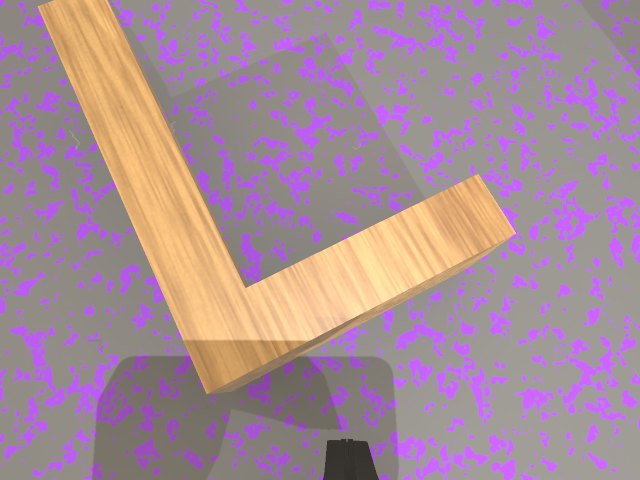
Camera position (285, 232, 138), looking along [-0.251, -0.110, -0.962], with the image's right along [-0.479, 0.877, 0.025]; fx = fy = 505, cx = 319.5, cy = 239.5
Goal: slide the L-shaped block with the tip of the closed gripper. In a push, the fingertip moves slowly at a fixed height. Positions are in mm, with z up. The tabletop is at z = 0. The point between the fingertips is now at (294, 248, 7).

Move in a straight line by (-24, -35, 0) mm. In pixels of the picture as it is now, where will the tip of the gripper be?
(270, 294)

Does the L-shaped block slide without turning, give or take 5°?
Yes.
